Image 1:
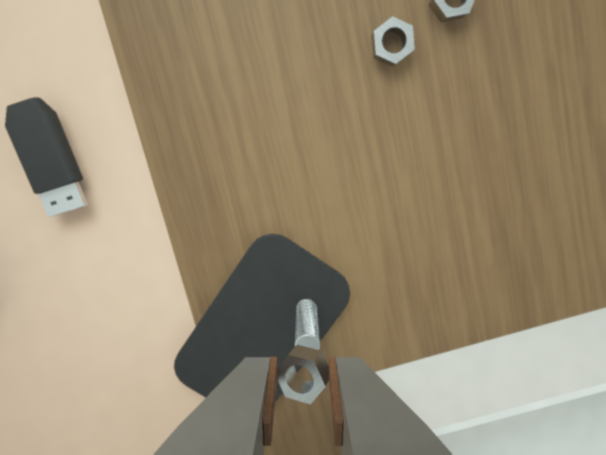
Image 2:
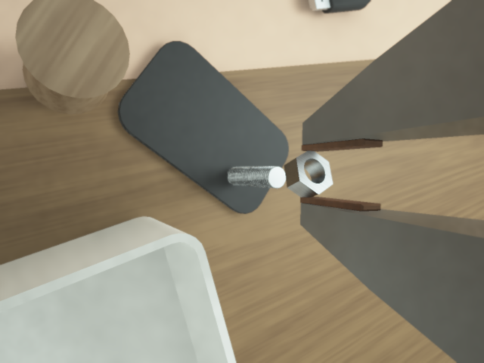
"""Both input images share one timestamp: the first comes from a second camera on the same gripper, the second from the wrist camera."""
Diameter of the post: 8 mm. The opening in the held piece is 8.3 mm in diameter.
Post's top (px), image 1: x=307, y=346
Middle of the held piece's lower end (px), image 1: x=307, y=367
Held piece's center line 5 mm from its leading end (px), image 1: x=301, y=376
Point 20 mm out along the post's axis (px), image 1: x=308, y=380
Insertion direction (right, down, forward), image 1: [0.00, -0.20, 0.98]
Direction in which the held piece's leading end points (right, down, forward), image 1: [0.35, -0.18, 0.92]
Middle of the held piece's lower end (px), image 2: x=301, y=178
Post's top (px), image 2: x=277, y=177
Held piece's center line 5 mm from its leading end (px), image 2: x=311, y=173
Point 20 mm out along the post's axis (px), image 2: x=315, y=178
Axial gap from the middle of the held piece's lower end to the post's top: 13.1 mm
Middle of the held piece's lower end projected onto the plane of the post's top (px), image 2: x=277, y=177
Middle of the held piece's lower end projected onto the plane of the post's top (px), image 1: x=307, y=346

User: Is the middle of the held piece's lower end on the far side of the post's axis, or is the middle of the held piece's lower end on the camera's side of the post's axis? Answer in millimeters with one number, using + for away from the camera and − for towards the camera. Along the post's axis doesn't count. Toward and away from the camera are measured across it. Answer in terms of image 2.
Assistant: 0.0

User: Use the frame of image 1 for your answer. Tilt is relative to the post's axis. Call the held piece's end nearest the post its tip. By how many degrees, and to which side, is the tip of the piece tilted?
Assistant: 21° to the right
